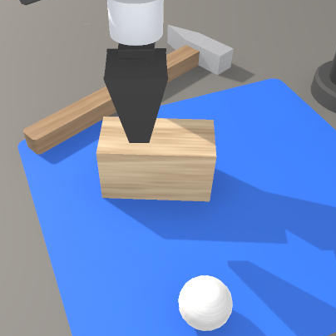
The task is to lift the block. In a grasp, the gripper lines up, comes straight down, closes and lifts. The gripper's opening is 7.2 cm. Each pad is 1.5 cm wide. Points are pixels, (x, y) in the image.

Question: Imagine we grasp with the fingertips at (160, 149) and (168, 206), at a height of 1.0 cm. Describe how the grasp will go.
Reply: It's held firmly, and lifts cleanly.
